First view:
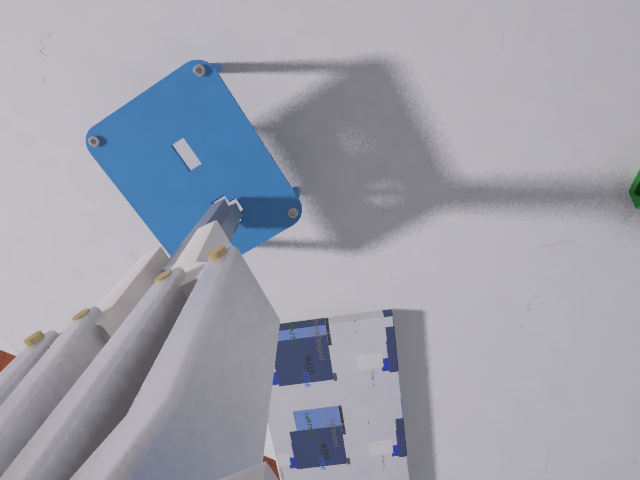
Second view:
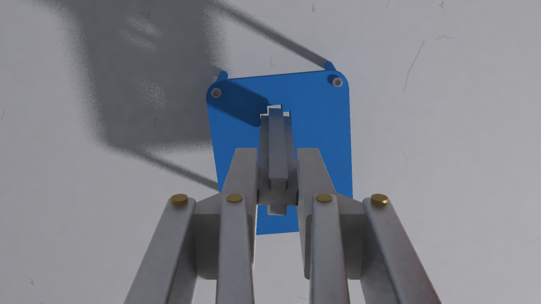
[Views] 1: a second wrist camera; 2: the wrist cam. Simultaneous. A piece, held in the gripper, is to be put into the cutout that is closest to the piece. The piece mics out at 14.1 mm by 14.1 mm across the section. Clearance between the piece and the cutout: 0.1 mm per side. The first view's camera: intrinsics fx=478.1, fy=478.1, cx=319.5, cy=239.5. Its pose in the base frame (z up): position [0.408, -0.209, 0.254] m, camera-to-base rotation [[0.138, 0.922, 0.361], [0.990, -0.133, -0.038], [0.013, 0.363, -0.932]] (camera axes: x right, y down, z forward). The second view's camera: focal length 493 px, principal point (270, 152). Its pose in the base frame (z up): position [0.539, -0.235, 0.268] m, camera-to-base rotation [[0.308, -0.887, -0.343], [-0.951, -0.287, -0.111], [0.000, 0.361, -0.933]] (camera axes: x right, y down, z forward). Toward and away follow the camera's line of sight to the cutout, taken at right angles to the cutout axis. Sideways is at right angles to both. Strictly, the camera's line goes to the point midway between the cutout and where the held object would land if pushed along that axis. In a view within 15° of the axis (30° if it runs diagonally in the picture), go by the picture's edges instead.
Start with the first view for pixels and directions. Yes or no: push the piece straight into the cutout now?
No. Twist the piece 7° anticlockwise, as seen from its back end. Then push it straight in.
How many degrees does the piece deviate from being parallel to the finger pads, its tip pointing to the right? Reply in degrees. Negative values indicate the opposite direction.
0
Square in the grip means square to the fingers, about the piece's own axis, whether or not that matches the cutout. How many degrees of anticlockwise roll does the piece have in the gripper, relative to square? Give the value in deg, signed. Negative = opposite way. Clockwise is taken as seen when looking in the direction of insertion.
-2
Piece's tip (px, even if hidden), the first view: (225, 214)
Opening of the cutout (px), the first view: (227, 212)
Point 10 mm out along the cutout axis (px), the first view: (223, 219)
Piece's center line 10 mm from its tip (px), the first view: (221, 220)
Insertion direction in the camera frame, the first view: [-0.01, -0.36, 0.93]
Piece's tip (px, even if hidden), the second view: (275, 121)
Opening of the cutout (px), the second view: (275, 119)
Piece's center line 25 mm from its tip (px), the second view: (275, 140)
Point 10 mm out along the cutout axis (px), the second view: (275, 126)
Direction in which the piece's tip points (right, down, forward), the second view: [0.00, -0.39, 0.92]
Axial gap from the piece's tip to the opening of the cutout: 2.8 mm
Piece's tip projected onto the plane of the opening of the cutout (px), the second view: (275, 119)
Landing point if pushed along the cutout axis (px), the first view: (226, 212)
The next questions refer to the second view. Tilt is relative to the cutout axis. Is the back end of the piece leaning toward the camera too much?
No
